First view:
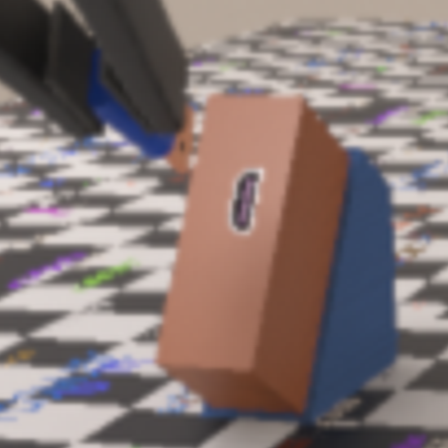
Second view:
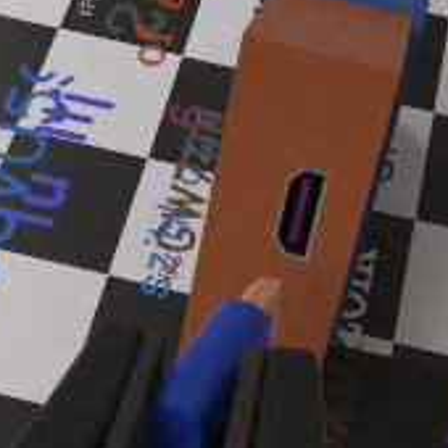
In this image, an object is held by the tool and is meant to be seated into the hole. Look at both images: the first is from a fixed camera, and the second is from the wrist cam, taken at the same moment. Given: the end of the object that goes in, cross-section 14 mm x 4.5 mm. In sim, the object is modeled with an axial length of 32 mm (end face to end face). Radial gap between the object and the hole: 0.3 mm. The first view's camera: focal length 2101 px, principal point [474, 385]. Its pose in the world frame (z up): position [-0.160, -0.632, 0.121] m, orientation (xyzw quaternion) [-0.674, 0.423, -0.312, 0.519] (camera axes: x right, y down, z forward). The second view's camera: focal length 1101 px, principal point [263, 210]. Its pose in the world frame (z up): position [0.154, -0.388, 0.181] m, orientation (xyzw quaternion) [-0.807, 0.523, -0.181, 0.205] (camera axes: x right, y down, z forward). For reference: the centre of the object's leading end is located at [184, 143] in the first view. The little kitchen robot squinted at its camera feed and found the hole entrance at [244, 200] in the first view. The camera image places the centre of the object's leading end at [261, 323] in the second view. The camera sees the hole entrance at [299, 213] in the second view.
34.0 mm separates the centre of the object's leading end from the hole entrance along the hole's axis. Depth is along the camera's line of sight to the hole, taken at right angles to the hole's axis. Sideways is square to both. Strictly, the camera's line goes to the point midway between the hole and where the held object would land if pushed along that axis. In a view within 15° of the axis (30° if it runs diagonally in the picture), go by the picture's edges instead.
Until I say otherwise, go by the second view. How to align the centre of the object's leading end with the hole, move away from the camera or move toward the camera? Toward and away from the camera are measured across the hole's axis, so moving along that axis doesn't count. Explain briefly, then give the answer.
The second view: leading end at [261, 323], hole at [299, 213]
The first view: leading end at [184, 143], hole at [244, 200]
Let g be the gap along the axis, d the offset away from the second view's camera, and s the offset to the right in the second view
s ≈ 0.0 mm
In the second view it looks 15.3 mm out along the axis: 0.43 g + 0.9 d = 15.3
In the first view it looks 17.6 mm out along the axis: 0.53 g - 0.48 d - 0.7 s = 17.6
Solving: g = 33.9 mm, d = 0.8 mm
Answer: toward
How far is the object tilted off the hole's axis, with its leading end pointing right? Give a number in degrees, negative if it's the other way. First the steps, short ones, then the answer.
Leading end at [261, 323]
20 mm back along its center line: [210, 402]
If it were straight, that would be at [231, 410]
The difference has a component of 22.5 px left
At about 8.73 px/mm, that's 22.5 / 8.73 = 2.6 mm
Its back end leans asin(2.6 / 20) = 7° that way, so its leading end points right
Answer: +7
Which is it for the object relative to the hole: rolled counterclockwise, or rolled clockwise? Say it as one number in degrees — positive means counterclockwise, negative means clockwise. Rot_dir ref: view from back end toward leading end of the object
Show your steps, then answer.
Across its leading end, its midline runs from [244, 320] to [277, 327]
Matched to the hole, that would run from [245, 318] to [277, 329]
So it's rolled about 7° counterclockwise
Answer: +7
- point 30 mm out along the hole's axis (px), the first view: [192, 147]
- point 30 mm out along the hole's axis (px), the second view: [267, 304]
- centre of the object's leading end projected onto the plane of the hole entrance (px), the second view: [297, 217]
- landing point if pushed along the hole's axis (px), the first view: [243, 203]
